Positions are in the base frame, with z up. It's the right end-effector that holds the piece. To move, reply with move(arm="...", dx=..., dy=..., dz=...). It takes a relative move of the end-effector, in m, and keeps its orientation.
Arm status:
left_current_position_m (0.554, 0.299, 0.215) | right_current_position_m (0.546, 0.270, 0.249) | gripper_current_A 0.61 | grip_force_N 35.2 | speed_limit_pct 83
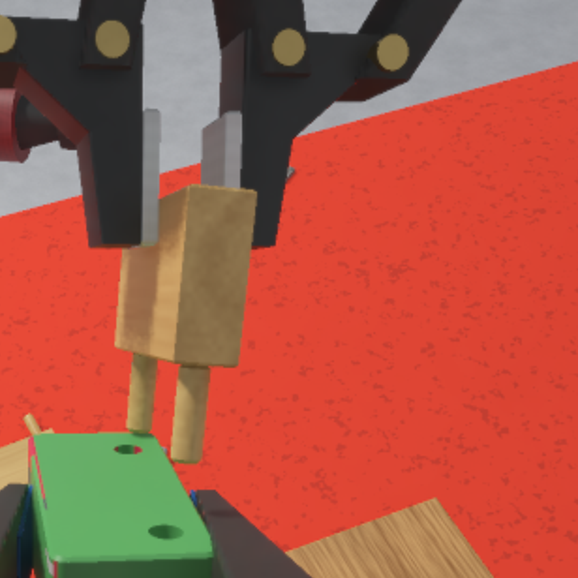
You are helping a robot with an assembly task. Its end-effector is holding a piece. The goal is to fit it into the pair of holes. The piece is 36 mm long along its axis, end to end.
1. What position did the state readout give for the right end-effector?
(0.546, 0.270, 0.249)
